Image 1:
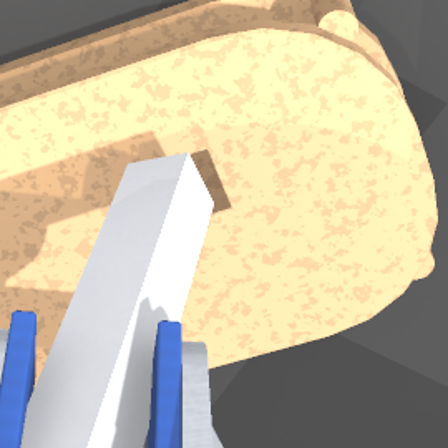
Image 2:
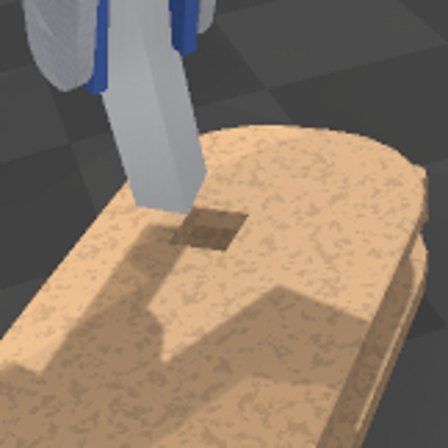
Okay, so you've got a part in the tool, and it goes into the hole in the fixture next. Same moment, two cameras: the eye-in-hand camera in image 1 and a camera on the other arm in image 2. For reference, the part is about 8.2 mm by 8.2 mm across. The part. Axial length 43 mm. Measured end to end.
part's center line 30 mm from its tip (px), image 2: (130, 33)
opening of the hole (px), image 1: (185, 190)
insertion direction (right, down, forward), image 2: [0.05, 0.77, 0.63]
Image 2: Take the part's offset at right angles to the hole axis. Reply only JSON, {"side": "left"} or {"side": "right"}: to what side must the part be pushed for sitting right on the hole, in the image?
{"side": "right"}
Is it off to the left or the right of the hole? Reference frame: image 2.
left
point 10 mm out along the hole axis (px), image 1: (183, 234)
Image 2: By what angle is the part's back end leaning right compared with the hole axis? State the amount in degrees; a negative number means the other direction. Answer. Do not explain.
-3
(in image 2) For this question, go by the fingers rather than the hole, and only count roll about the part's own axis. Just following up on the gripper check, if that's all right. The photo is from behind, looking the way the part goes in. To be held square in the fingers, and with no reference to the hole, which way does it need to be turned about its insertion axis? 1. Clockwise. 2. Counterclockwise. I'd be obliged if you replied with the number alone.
1
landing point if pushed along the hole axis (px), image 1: (173, 158)
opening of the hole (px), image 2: (208, 228)
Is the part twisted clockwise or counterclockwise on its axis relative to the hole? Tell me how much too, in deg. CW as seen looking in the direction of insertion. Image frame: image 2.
counterclockwise, 1°
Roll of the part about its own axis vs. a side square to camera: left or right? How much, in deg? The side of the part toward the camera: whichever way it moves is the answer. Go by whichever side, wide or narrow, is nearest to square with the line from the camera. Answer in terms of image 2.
left, 32°
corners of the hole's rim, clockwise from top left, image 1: (138, 171), (206, 149), (231, 208), (164, 228)
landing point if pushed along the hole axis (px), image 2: (178, 223)
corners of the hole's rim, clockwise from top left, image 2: (192, 206), (249, 213), (225, 250), (166, 242)
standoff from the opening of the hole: 6 mm
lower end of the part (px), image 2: (172, 190)
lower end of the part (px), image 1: (171, 182)
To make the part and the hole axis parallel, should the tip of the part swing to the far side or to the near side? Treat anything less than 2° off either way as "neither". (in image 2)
near side
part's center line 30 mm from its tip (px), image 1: (101, 381)
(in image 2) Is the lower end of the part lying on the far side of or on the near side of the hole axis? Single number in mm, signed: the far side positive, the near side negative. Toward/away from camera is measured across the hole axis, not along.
3
